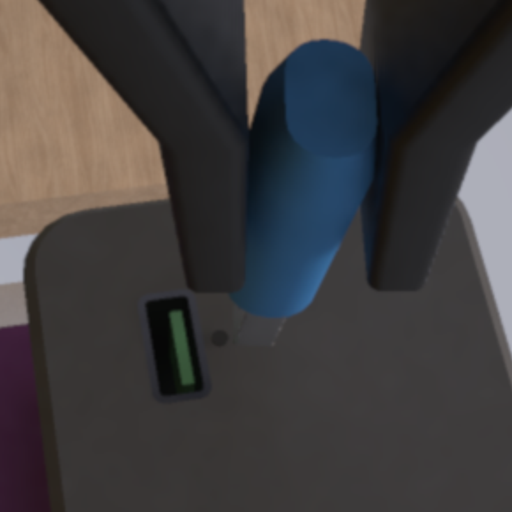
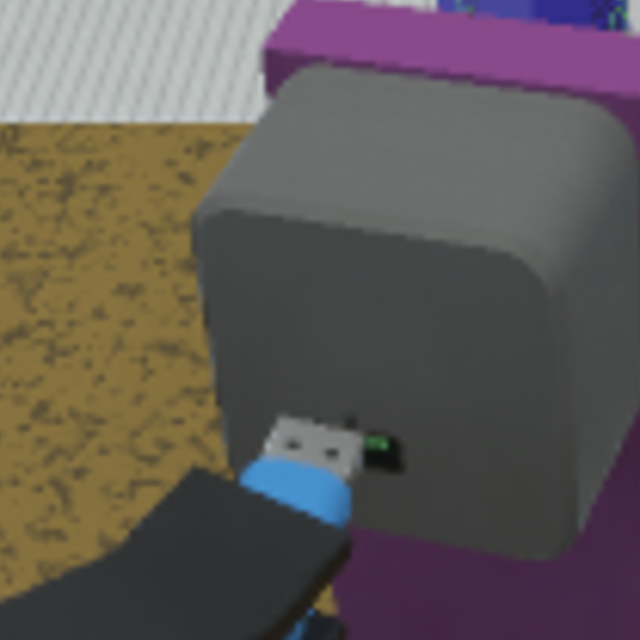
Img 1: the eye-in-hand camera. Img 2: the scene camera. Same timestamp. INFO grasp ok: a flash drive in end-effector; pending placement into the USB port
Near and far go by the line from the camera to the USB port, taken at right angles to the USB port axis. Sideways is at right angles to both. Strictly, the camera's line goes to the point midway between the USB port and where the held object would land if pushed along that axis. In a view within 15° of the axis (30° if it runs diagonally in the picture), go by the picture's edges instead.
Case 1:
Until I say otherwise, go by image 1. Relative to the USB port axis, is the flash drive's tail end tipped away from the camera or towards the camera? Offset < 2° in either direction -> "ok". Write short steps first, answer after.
Tip at (252, 296)
30 mm back along its center line: (299, 176)
If it were straight, that would be at (268, 143)
The difference has a component of 29.2 px towards the camera
At about 8.94 px/mm, that's 29.2 / 8.94 = 3.3 mm
Its tail end leans asin(3.3 / 30) = 6° that way, so its tip points away from the camera
=> towards

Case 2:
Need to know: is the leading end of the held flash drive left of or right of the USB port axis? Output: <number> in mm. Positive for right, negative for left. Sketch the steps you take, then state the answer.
Tip at (252, 296), USB port at (174, 345)
Gap along the axis ≈ 8.6 mm
Pushed straight in, it lands at (248, 331)
Its miss has a component of 73.7 px right
Scale that way ≈ 8.52 px/mm
Offset = 73.7 / 8.52 = 8.7 mm
=> 8.7

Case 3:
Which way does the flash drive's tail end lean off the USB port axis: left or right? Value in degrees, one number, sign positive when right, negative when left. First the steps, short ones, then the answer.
Tip at (252, 296)
30 mm back along its center line: (299, 176)
If it were straight, that would be at (268, 143)
The difference has a component of 32.3 px right
At about 10.74 px/mm, that's 32.3 / 10.74 = 3.0 mm
Its tail end leans asin(3.0 / 30) = 6° that way, so its tip points left
=> 6

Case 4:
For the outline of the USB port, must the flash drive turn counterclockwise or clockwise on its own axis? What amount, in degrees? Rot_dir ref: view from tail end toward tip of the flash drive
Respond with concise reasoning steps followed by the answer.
Across its tip, its midline runs from (232, 295) to (272, 297)
Matched to the USB port, that would run from (232, 298) to (271, 294)
So it's rolled about 9° clockwise
=> 9° counterclockwise

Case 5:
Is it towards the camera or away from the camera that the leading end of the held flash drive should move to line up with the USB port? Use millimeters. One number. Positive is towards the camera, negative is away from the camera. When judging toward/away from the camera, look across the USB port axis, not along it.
2.4

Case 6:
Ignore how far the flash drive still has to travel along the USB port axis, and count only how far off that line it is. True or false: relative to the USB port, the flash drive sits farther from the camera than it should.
True
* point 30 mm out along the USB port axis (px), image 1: (174, 208)
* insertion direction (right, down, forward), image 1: [-0.04, 0.47, 0.88]
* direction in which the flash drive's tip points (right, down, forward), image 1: [-0.13, 0.36, 0.92]
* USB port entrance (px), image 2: (354, 447)
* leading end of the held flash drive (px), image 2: (321, 437)
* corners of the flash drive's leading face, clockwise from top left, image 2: (279, 414), (366, 433), (363, 460), (277, 440)
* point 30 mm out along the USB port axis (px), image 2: (270, 593)
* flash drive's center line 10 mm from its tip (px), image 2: (301, 482)
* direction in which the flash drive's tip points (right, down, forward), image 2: [0.28, -0.59, 0.75]
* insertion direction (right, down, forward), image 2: [0.39, -0.64, 0.66]
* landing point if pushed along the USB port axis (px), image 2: (345, 397)
